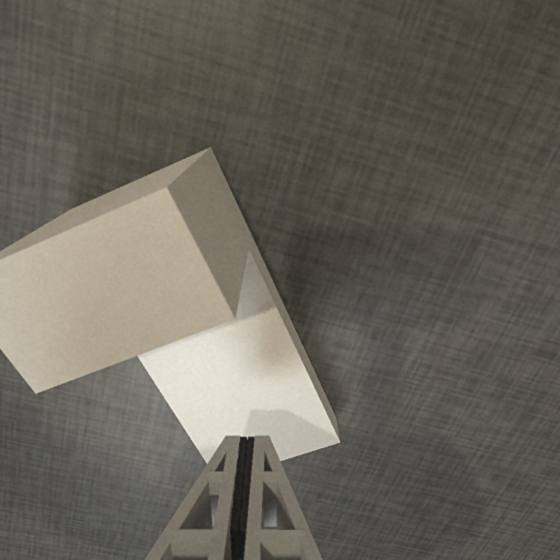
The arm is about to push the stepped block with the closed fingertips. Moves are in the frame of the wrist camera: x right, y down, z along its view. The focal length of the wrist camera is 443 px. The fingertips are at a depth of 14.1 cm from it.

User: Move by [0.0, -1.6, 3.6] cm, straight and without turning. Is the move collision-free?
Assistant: No

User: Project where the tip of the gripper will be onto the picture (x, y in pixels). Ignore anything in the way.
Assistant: [254, 377]

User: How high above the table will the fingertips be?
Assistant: 0.2 cm
